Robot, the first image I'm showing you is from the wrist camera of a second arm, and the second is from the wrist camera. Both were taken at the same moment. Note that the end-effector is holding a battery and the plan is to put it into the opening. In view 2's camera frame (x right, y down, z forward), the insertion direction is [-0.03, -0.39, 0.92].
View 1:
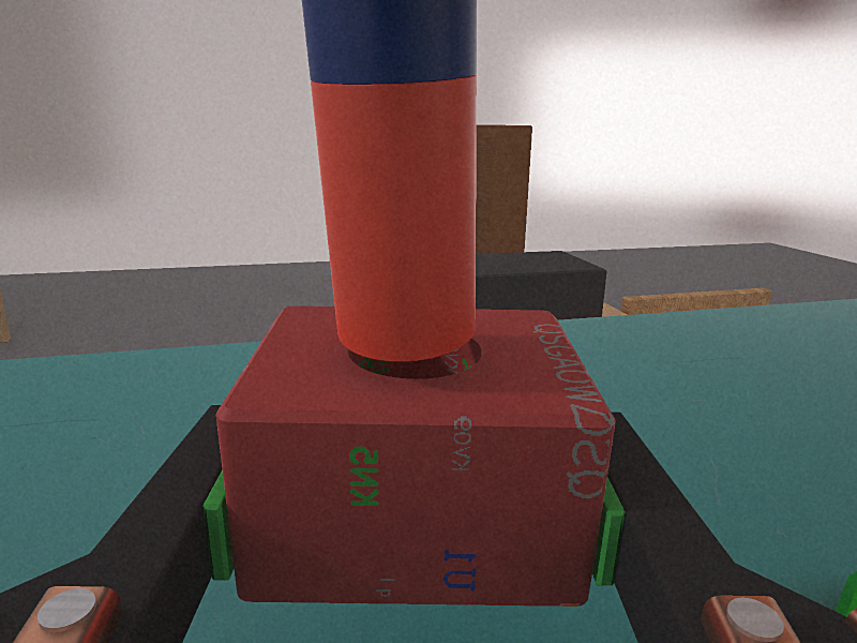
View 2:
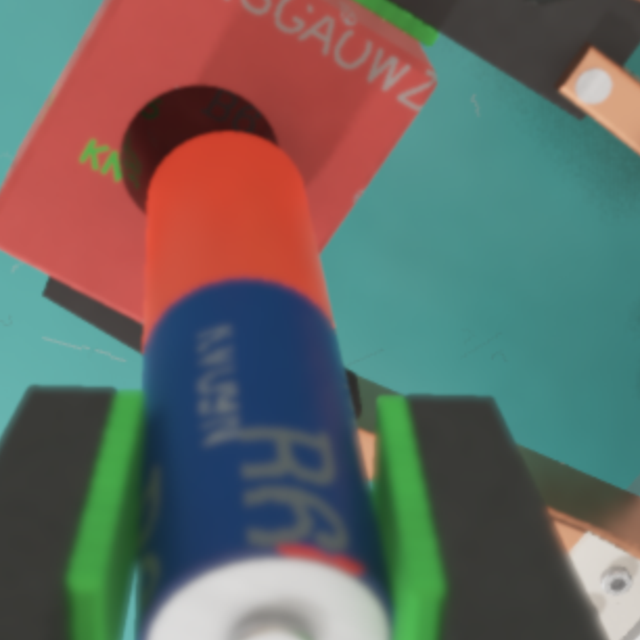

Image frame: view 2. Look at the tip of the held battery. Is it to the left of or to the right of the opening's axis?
right
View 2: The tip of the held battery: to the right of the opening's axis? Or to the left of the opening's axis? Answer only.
right
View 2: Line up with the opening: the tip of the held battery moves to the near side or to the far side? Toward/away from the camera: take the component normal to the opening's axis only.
near side
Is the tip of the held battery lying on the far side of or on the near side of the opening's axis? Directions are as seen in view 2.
far side
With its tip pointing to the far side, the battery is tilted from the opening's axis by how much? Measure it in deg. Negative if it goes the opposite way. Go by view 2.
-5
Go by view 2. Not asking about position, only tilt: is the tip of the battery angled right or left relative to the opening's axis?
left
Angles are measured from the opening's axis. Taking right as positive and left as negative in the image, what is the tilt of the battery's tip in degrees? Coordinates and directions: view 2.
-3°
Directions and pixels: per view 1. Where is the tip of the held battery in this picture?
(406, 329)
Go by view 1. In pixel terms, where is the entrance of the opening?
(414, 348)
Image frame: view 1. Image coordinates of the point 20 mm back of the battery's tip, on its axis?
(399, 179)
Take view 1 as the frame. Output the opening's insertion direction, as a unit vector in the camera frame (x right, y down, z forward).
[-0.02, 0.93, 0.36]
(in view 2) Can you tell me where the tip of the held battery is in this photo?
(226, 201)
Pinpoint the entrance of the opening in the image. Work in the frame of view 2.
(200, 161)
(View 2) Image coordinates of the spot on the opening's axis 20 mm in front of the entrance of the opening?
(195, 230)
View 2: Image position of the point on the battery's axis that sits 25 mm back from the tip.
(238, 321)
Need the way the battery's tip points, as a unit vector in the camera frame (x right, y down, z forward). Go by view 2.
[-0.08, -0.47, 0.88]
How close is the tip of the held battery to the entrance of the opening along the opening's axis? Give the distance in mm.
4.7 mm
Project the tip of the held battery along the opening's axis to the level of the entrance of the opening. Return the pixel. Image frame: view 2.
(226, 186)
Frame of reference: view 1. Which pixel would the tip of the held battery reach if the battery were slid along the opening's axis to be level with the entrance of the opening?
(406, 361)
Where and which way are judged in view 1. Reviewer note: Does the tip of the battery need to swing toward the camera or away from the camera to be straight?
The tip needs to swing 5° toward the camera.
